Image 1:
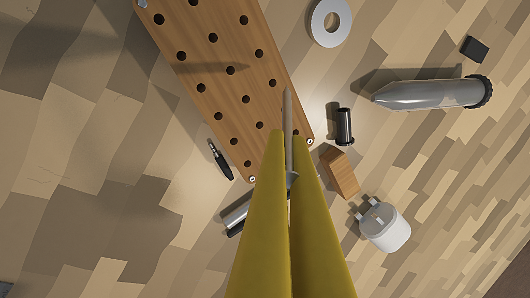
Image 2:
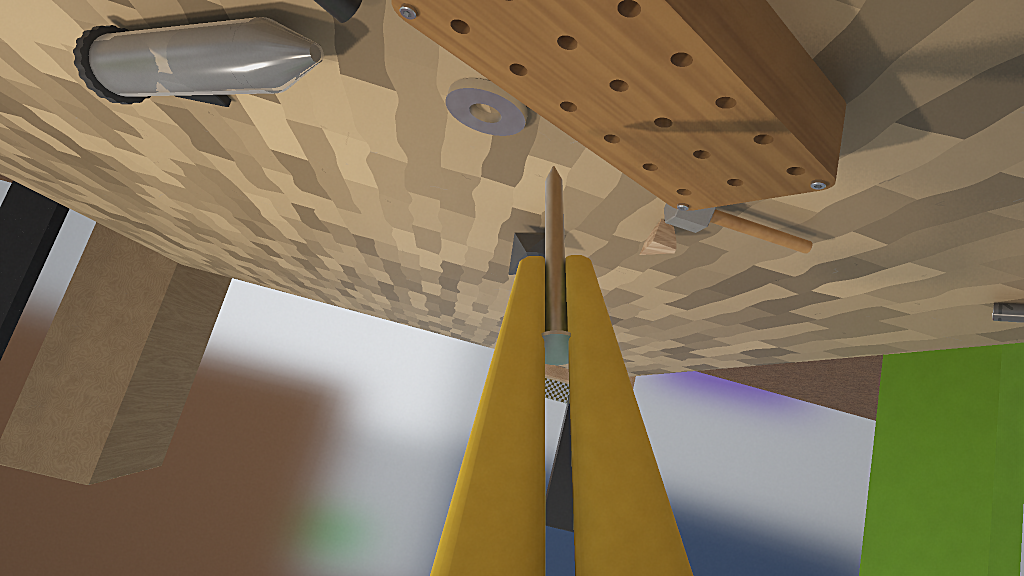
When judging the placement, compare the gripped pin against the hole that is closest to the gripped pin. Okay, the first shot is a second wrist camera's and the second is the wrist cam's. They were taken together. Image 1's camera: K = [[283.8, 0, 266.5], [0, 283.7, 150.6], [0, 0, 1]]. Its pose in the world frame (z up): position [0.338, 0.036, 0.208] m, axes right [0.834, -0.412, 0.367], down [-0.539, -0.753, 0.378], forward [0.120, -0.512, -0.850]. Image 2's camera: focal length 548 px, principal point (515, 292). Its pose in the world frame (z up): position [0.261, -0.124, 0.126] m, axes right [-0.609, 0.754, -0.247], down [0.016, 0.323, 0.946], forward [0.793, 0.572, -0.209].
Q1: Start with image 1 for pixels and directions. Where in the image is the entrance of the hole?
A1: (272, 83)
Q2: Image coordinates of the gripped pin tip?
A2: (286, 86)
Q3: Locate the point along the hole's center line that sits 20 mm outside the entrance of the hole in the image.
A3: (285, 88)
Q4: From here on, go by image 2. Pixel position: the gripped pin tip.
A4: (553, 166)
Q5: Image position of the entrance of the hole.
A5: (568, 106)
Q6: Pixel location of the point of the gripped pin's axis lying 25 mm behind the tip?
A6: (554, 217)
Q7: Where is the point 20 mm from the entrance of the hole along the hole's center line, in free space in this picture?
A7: (554, 162)
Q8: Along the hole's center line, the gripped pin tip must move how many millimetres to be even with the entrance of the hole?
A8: 20.7 mm
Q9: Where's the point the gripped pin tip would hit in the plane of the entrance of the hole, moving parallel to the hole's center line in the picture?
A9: (568, 109)
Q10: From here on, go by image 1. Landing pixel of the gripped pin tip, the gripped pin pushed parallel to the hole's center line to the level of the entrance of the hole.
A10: (273, 80)
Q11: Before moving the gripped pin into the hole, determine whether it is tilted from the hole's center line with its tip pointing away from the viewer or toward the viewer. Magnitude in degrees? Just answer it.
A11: 12° away
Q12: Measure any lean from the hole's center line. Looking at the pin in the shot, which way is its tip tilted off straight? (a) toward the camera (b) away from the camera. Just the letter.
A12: b
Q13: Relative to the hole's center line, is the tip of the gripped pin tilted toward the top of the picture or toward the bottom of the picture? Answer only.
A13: up
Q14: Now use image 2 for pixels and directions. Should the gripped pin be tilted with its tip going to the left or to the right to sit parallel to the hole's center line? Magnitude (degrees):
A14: 9° right
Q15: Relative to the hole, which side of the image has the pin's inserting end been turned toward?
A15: Left
